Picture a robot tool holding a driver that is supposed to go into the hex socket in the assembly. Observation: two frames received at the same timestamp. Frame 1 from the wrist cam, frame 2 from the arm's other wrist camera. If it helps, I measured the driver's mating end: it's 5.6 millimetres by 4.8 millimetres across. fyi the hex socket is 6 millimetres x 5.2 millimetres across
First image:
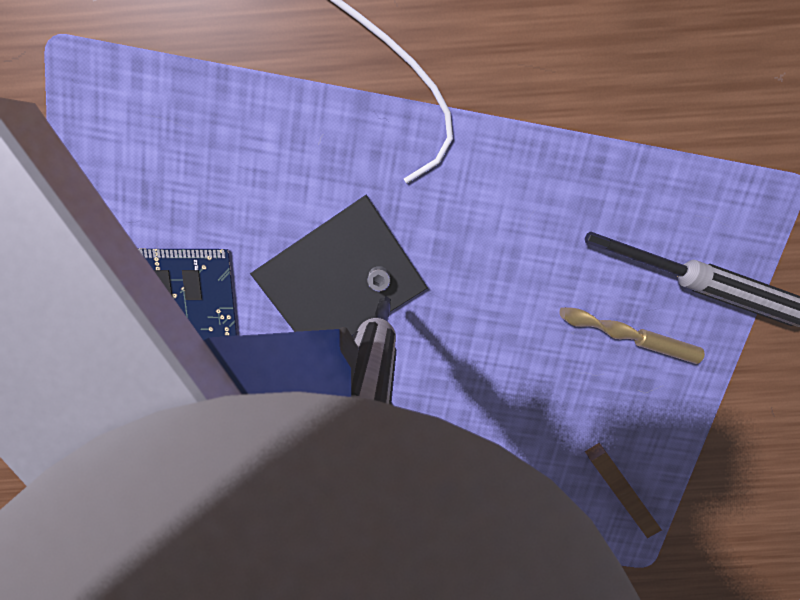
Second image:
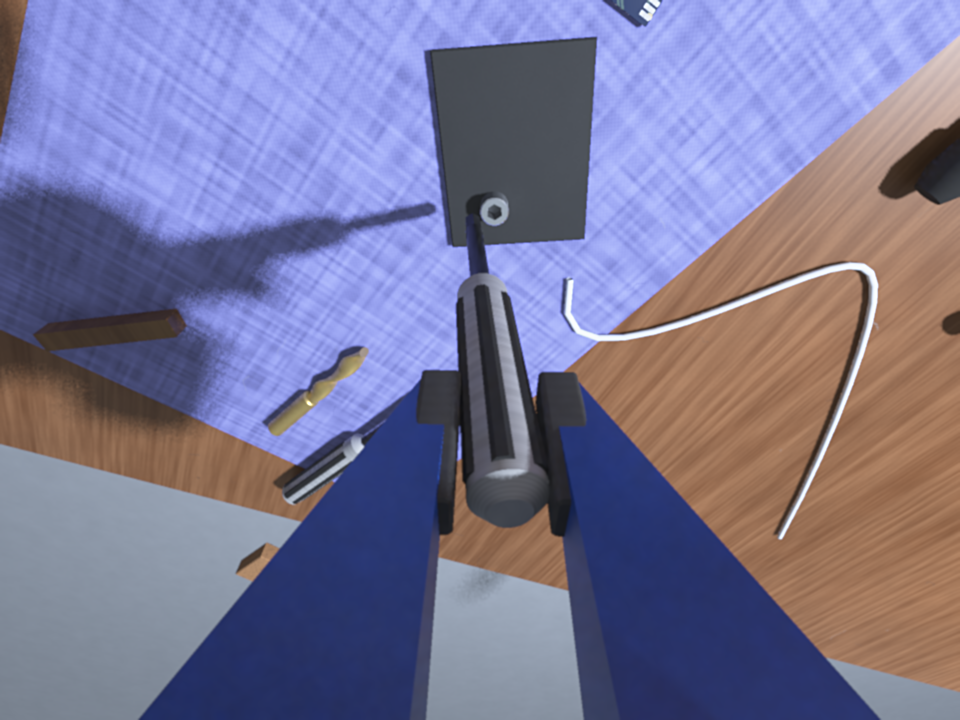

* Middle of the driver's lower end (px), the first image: [385, 301]
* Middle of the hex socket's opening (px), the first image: [378, 280]
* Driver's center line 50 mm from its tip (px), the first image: [376, 335]
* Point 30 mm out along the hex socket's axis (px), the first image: [376, 299]
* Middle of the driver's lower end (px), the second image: [472, 220]
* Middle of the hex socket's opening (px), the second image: [494, 212]
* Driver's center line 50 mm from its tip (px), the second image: [481, 291]
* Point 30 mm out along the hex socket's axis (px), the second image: [495, 246]
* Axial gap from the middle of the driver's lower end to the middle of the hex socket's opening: 10 mm
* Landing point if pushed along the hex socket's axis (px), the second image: [473, 210]
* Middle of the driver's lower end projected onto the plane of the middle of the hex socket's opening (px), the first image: [385, 295]
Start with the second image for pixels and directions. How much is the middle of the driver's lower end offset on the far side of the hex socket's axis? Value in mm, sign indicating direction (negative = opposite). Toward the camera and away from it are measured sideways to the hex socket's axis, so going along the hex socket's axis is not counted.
-1
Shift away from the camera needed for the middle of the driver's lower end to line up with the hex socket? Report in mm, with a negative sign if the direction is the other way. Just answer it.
+1
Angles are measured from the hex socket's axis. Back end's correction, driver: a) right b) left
b
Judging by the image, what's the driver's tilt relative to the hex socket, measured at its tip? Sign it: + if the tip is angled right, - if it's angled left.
-4.1°
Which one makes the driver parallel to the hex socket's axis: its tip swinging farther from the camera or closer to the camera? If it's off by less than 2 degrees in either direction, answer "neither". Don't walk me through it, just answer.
neither
